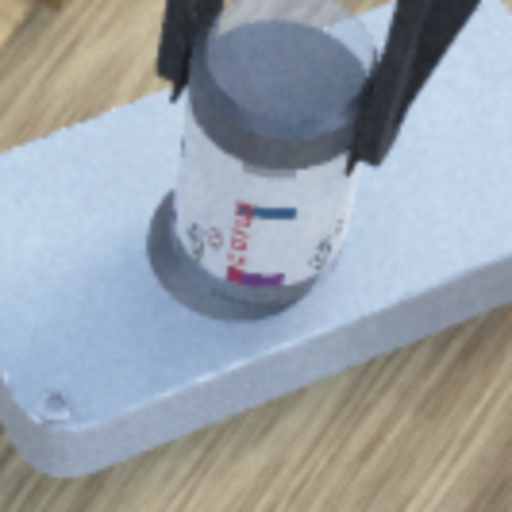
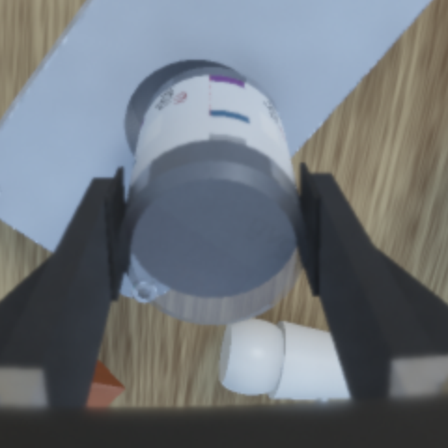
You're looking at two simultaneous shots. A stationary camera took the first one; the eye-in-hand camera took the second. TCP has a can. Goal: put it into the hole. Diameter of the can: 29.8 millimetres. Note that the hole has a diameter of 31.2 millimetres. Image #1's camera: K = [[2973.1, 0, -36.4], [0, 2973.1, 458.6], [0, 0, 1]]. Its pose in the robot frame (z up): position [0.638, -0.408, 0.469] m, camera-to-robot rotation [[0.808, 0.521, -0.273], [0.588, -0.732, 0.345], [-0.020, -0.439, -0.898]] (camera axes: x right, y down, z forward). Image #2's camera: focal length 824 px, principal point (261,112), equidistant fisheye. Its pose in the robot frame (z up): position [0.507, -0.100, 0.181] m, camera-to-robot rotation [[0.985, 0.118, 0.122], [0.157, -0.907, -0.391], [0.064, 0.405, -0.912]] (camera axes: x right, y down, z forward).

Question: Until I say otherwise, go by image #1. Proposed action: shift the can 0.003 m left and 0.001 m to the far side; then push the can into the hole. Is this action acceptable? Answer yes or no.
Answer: No. Swing the can's back end 4° to the near side, pivoting on its leading end. Then make that move, and slide it straight in.
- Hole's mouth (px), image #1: (236,243)
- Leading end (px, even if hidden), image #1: (256,239)
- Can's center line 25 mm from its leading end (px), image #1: (270,155)
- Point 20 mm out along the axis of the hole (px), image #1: (243,183)
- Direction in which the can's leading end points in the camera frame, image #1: [-0.01, 0.49, 0.87]
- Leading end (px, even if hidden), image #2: (211,131)
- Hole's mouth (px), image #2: (195,126)
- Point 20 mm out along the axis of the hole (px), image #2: (195,170)
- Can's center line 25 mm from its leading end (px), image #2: (212,180)
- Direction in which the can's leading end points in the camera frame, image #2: [-0.06, -0.34, 0.94]
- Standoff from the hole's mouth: 0.003 m
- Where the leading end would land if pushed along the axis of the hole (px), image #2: (211,124)
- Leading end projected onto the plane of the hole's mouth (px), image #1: (255,249)
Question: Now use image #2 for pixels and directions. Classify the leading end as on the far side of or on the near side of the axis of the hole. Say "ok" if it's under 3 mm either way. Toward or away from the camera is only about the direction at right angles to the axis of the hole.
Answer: ok
